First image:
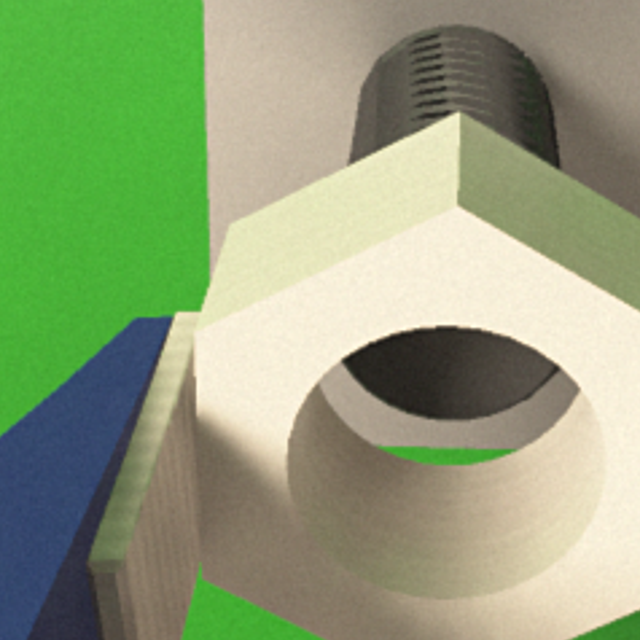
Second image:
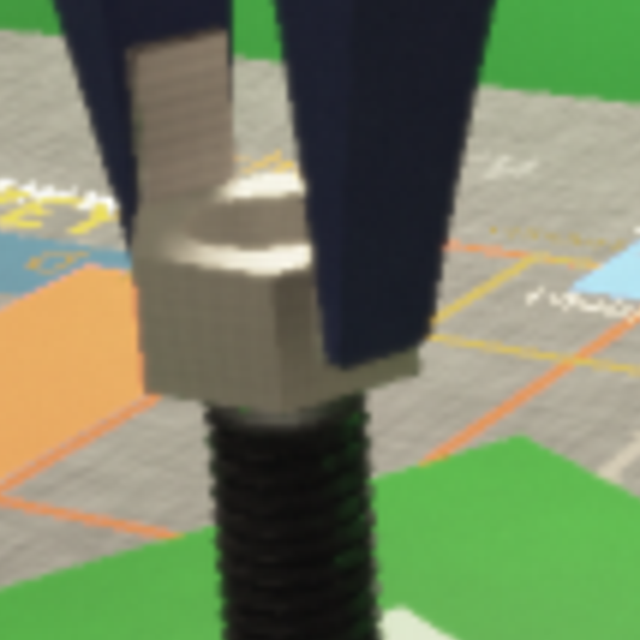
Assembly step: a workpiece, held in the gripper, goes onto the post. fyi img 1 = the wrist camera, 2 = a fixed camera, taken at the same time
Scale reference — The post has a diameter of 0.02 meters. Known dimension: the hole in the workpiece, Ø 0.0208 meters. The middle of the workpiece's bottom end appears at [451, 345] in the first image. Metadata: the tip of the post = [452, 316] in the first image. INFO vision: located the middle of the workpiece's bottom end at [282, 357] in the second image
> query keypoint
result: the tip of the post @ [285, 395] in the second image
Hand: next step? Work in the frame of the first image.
It's lined up and straight, so guide it straight on.
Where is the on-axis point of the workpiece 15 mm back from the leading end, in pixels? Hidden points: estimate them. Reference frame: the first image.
[447, 451]
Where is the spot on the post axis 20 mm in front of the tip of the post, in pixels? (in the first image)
[449, 452]
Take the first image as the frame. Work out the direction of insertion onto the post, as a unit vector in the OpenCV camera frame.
[-0.04, -0.42, 0.91]
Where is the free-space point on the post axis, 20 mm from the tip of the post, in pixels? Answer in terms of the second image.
[273, 235]
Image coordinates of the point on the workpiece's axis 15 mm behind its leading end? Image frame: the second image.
[273, 237]
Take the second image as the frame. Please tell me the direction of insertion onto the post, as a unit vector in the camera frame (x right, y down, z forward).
[0.05, 0.95, 0.32]
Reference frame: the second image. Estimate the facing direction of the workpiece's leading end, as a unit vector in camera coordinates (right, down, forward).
[0.06, 0.95, 0.31]
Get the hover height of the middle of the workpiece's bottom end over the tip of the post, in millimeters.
5 mm
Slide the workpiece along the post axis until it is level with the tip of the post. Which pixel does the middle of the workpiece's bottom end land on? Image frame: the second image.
[285, 395]
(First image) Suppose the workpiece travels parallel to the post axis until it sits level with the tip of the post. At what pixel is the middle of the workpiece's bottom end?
[451, 316]
